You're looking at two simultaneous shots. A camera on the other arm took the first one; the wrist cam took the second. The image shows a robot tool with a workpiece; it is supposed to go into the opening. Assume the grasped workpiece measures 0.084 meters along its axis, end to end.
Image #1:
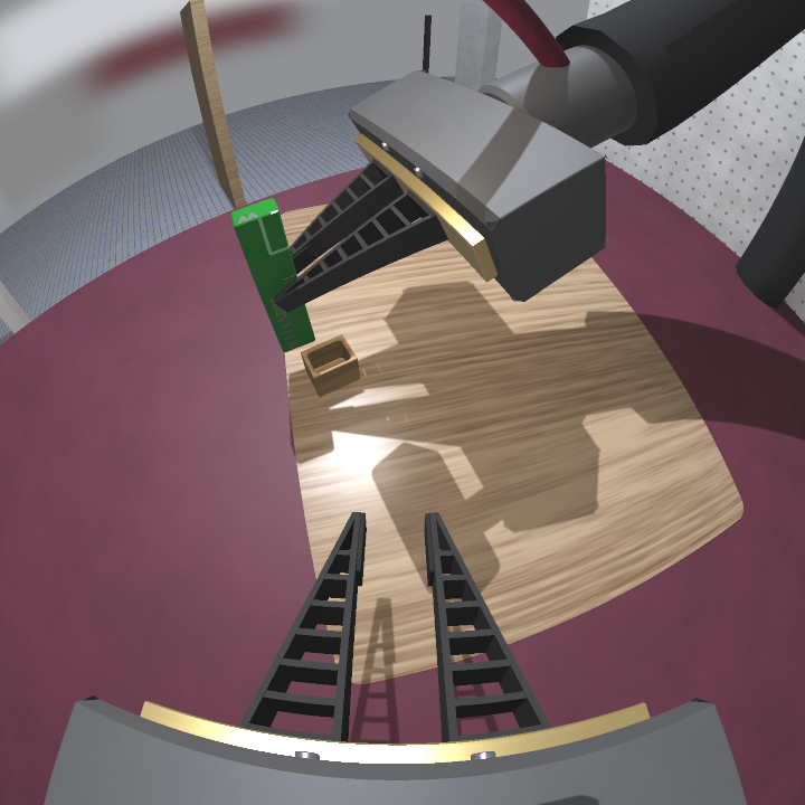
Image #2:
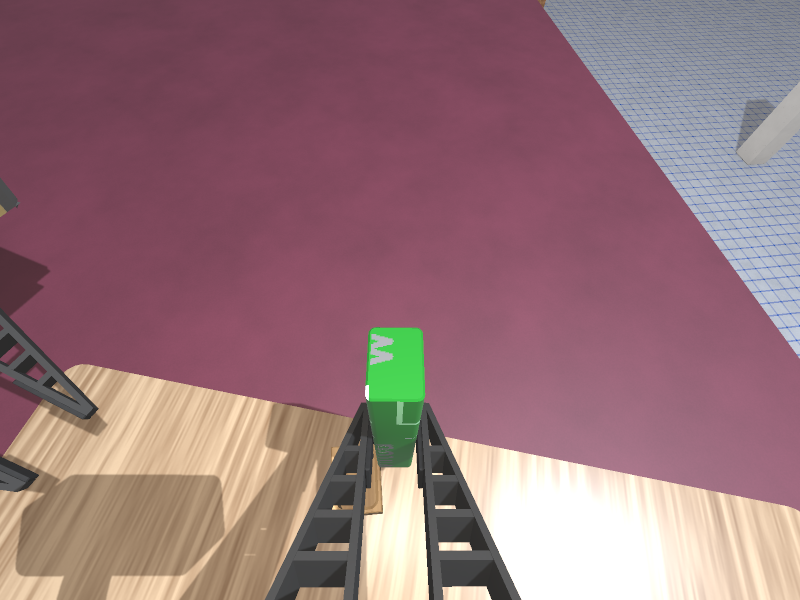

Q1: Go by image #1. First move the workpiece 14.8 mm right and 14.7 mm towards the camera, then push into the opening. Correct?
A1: No. Tilt the workpiece's tail end 2° right, pivoting on its tip. Twist it 5° counterclockwise, as seen from its tail end. Then make that move, and slide it straight in.
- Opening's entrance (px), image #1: (328, 354)
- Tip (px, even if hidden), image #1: (296, 338)
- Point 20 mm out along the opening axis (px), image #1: (323, 330)
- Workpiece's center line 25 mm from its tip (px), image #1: (285, 308)
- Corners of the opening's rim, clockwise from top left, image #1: (305, 352), (340, 337), (352, 357), (316, 373)
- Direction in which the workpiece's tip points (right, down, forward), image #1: [0.01, 0.50, 0.86]
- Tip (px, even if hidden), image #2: (394, 442)
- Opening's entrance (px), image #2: (355, 478)
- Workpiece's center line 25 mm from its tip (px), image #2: (394, 427)
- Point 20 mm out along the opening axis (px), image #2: (351, 471)
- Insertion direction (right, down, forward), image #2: [-0.02, 0.54, 0.84]
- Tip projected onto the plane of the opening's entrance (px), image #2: (394, 444)
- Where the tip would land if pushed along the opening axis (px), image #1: (297, 342)
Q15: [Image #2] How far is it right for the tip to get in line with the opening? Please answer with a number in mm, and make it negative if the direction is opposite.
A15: -16.1
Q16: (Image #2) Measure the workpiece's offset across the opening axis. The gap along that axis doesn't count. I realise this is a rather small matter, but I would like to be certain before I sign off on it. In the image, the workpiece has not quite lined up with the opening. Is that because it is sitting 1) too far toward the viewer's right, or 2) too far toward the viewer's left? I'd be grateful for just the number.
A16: 1
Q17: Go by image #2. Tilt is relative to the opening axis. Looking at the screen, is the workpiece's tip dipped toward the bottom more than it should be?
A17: Yes
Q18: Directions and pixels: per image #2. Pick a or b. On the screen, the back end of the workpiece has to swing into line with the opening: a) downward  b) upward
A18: a
